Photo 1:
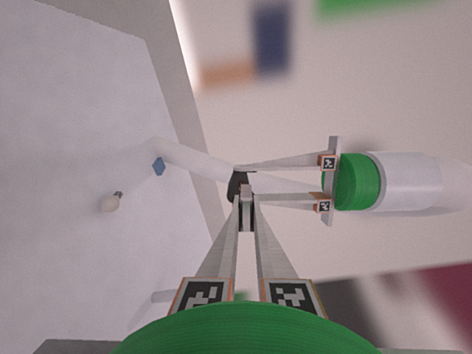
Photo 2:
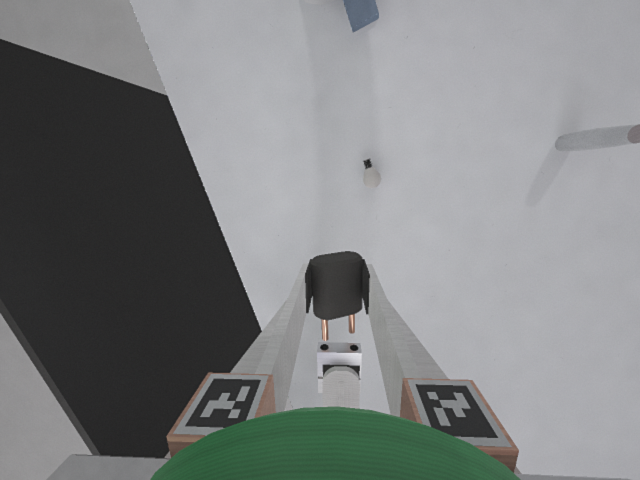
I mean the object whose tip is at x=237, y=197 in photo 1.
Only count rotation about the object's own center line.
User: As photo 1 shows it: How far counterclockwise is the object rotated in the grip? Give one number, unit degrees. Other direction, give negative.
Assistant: -22
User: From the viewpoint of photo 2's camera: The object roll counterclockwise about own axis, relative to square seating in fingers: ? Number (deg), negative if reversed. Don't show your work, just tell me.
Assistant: 22
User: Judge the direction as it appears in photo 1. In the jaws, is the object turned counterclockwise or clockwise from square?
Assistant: Clockwise
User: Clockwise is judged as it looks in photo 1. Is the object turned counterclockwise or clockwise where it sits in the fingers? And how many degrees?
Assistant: 22 degrees clockwise
